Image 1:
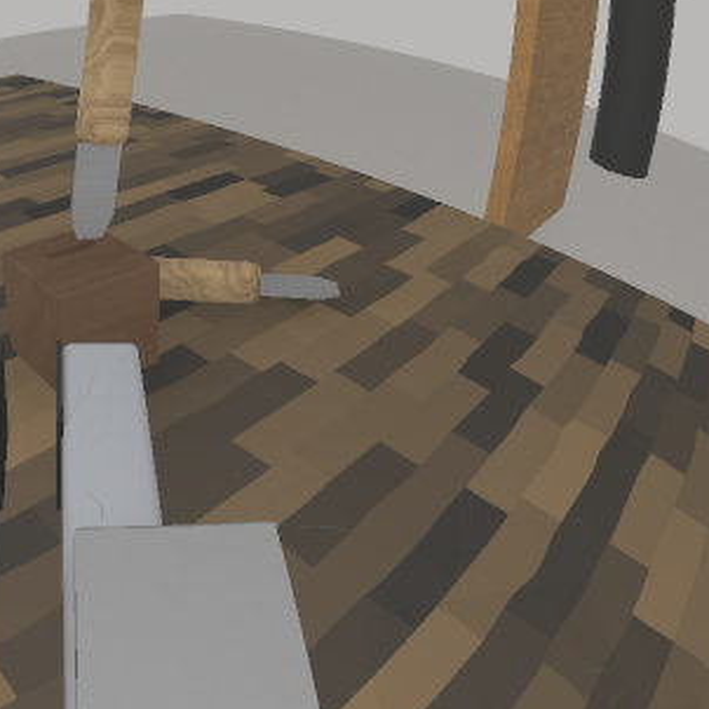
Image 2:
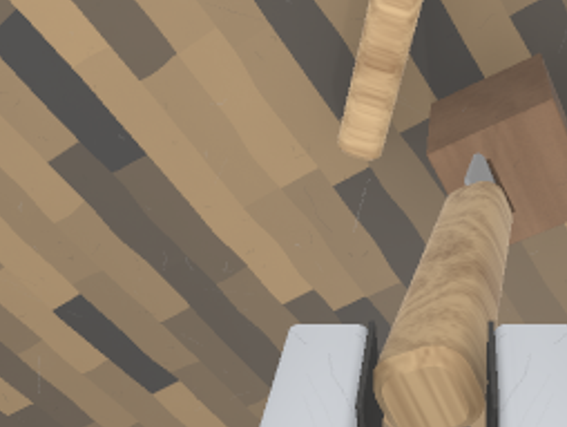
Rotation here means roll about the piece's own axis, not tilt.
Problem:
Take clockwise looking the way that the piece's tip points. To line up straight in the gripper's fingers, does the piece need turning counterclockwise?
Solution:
No
